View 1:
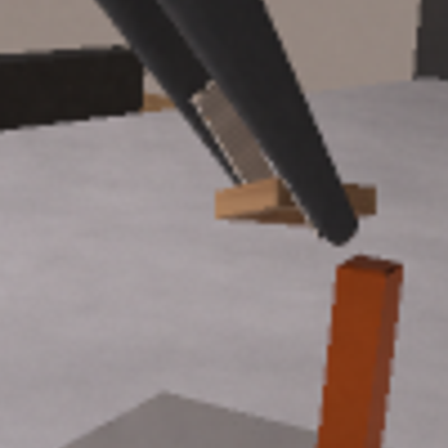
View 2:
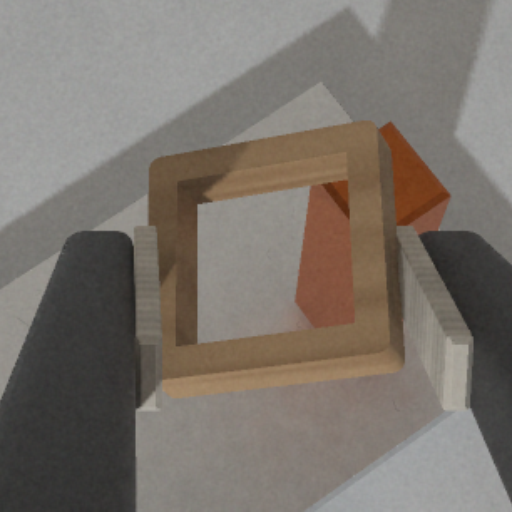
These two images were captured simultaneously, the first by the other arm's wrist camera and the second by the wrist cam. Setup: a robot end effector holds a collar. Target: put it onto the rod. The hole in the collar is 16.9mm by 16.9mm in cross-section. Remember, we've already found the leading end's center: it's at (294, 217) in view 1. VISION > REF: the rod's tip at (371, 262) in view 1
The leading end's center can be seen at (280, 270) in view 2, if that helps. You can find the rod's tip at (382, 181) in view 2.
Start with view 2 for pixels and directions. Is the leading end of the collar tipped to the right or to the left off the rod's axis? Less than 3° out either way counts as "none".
Right

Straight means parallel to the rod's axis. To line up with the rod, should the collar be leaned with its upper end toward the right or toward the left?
Its upper end should be leaned toward the right.

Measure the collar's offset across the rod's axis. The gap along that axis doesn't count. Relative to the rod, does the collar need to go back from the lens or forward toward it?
Back from the lens, 13.4 mm.

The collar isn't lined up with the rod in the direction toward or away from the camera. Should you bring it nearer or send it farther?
Farther

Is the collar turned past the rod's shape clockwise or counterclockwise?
clockwise

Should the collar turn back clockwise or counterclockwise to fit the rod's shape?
counterclockwise

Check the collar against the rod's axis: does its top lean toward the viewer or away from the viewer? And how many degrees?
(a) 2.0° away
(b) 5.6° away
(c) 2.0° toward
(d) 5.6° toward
a
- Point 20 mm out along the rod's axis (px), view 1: (381, 160)
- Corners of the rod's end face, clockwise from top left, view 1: (341, 263), (358, 254), (399, 262), (383, 271)
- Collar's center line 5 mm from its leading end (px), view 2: (263, 250)
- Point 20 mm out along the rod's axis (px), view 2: (402, 103)
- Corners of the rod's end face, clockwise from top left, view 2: (322, 171), (390, 127), (442, 191), (373, 237)
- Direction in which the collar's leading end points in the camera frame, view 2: [0.40, 0.46, 0.79]
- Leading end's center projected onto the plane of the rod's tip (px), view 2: (278, 291)
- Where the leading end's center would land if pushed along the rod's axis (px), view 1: (291, 251)

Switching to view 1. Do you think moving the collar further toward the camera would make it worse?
No

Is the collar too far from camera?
Yes
